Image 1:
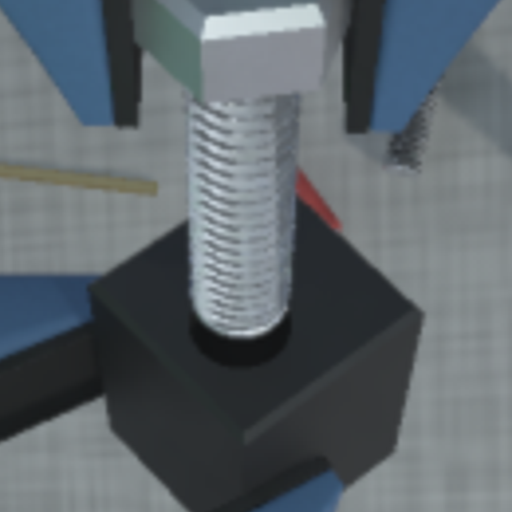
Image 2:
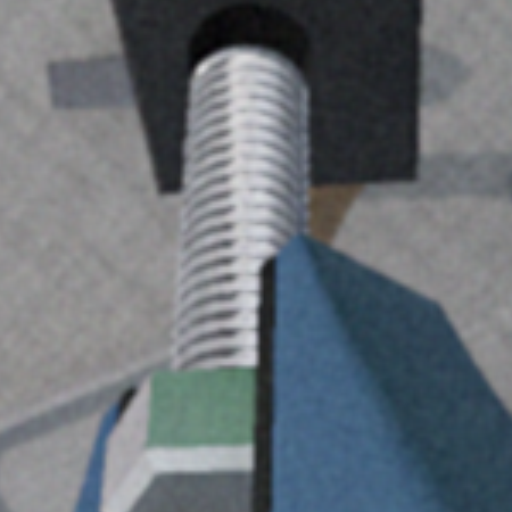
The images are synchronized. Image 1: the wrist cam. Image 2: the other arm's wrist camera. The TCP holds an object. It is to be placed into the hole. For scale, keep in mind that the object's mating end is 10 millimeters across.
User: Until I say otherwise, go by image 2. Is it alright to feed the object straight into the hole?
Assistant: Yes. It's lined up and straight, so guide it straight in.
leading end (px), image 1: (240, 298)
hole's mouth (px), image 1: (240, 324)
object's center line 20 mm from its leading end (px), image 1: (241, 151)
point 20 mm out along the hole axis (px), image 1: (241, 186)
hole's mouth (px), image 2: (250, 57)
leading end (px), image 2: (248, 92)
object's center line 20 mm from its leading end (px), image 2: (242, 280)
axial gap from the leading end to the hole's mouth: 4.3 mm
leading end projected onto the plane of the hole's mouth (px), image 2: (250, 57)
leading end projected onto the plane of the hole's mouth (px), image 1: (240, 324)
